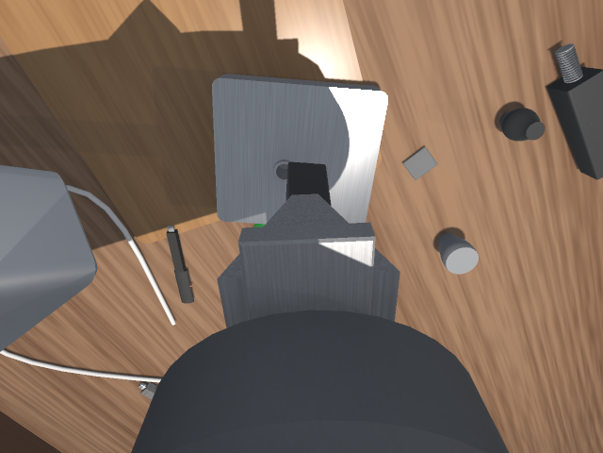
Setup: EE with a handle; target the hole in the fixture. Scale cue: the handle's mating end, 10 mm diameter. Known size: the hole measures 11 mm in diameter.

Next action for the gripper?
Move the handle 14 mm left and 6 mm farther from the camera. Then push it straight in.
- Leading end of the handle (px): (304, 168)
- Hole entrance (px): (284, 171)
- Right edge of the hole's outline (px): (292, 172)
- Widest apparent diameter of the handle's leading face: 15 px
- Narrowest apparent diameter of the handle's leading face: 14 px
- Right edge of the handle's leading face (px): (312, 168)
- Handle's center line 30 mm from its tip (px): (306, 186)
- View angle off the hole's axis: 20°
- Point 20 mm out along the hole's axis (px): (283, 183)
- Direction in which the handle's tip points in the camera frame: [-0.01, -0.48, 0.88]
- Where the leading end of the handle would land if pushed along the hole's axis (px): (304, 164)
